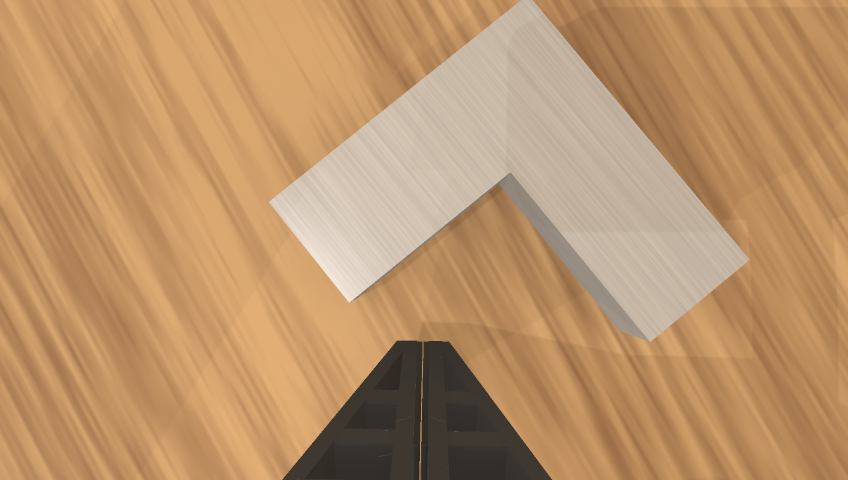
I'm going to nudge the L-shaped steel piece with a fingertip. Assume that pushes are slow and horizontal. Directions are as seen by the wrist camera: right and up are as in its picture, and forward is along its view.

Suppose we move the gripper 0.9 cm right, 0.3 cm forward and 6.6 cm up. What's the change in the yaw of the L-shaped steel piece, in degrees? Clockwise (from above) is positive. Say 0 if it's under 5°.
50
